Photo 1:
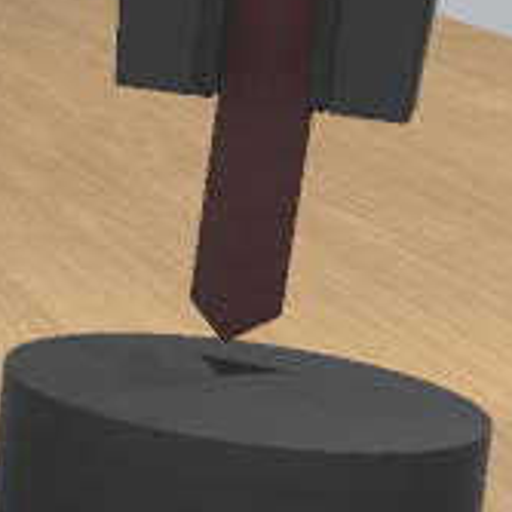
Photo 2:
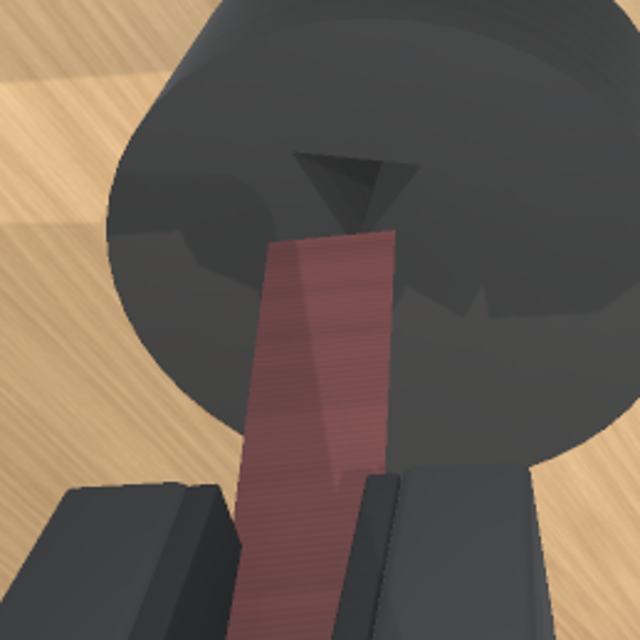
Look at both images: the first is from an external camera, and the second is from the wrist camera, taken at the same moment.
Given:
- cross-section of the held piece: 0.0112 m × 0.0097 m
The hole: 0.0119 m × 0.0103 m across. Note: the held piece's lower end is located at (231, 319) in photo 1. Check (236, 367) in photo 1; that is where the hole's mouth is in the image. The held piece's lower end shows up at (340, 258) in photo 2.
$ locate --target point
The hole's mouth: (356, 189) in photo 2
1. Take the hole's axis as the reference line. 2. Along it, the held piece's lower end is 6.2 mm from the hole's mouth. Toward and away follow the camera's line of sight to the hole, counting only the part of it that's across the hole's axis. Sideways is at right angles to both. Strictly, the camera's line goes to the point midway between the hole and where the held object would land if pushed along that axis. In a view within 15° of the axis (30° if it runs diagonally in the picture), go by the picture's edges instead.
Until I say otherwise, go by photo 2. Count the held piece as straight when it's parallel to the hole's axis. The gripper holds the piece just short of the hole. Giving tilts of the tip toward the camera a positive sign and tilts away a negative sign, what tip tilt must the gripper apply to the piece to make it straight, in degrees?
-15°
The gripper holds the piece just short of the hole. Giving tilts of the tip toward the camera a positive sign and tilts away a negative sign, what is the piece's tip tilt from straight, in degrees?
+15°
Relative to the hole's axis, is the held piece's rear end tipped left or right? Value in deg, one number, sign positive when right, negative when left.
10
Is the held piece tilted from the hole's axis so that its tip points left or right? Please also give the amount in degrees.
left, 10 degrees
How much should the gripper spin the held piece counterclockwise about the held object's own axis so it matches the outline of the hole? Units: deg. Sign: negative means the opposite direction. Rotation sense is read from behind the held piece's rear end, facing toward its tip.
-11
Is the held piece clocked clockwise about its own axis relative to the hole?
no
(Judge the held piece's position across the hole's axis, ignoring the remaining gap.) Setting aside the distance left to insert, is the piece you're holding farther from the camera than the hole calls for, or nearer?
Farther
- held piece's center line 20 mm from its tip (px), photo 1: (253, 166)
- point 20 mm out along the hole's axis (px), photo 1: (256, 201)
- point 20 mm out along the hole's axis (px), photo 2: (313, 326)
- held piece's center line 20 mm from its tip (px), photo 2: (324, 458)
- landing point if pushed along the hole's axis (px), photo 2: (352, 219)
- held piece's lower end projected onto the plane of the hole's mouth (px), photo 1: (225, 371)
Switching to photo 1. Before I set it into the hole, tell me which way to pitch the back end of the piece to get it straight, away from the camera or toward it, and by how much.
Away from the camera by 17°
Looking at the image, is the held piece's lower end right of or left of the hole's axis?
left
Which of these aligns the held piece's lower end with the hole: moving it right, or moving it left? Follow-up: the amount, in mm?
right, 1.3 mm
